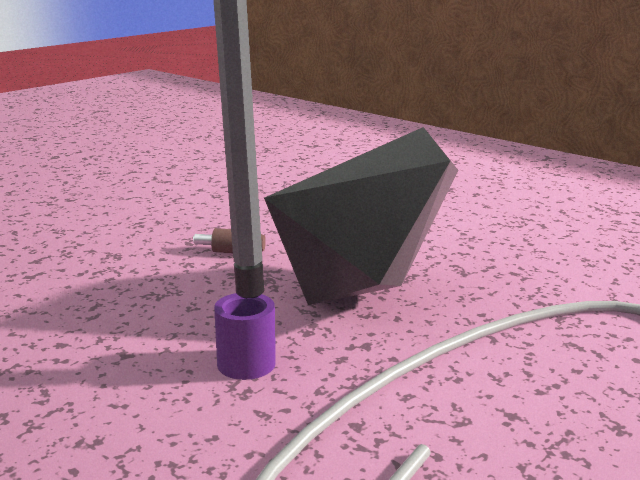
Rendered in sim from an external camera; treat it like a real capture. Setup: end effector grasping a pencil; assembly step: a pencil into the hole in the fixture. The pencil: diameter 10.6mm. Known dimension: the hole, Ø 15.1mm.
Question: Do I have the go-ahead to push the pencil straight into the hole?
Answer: No. Swing the pencil's top 2° right, pivoting on its lower end. Shift the pencil 2 mm left and 3 mm away from the camera. Then slide it straight in.
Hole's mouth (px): (244, 305)
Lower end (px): (250, 293)
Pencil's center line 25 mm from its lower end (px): (245, 230)
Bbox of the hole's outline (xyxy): [224, 296, 264, 315]
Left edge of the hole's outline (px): (224, 306)
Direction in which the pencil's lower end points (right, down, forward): [0.03, 0.93, 0.37]
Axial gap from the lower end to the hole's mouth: 7 mm
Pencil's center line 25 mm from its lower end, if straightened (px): (248, 230)
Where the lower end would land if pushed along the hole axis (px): (250, 309)
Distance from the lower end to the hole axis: 4 mm
